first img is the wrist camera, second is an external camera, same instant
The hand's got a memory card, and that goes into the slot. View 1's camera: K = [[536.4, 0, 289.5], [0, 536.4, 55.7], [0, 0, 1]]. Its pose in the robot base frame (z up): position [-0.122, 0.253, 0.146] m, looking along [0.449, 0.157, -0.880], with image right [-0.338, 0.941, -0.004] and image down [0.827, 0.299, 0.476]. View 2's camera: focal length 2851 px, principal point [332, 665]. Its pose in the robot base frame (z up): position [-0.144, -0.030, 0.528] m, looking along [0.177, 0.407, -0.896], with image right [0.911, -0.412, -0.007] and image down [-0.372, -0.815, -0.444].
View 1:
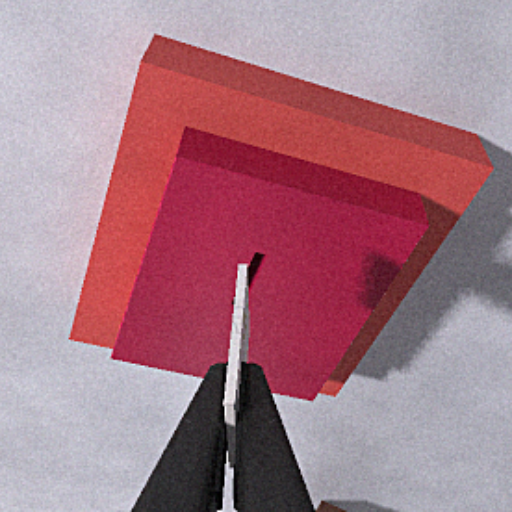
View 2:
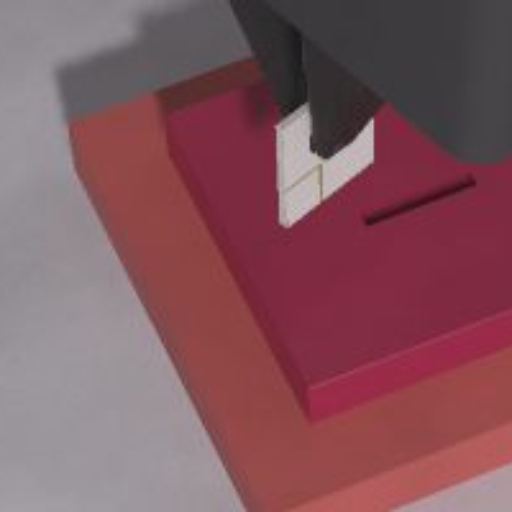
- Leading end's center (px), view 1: [244, 297]
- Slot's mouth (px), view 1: [248, 280]
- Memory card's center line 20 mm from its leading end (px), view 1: [237, 377]
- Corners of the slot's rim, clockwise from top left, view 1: [255, 251], [267, 255], [242, 307], [230, 304]
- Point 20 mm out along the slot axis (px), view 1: [243, 340]
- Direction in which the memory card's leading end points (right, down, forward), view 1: [0.00, -0.48, 0.88]
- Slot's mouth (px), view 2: [418, 198]
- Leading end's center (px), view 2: [326, 192]
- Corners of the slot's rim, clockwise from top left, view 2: [358, 212], [469, 170], [477, 184], [366, 226]
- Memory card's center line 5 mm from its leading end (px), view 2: [326, 177]
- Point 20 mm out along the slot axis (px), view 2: [420, 141]
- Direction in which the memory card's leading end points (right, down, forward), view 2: [0.01, 0.44, 0.90]
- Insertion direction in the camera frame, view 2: [0.01, 0.44, 0.90]
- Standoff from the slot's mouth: 25 mm
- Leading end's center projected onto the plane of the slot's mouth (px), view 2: [327, 263]
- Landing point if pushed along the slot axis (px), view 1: [251, 222]
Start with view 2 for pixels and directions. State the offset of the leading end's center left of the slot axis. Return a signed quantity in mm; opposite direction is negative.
19
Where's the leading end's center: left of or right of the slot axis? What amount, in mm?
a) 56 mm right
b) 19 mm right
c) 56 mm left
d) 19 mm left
d
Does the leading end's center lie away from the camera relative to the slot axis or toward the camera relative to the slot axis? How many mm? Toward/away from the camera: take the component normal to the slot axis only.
Toward, 17 mm
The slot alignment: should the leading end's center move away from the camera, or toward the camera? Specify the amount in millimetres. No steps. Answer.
Away, 17 mm
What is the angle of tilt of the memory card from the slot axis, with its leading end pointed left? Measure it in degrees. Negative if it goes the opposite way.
0
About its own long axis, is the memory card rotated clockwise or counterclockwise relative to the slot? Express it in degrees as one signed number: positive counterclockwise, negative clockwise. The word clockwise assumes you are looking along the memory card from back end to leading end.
19
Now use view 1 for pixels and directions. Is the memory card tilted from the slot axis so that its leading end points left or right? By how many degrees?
0°
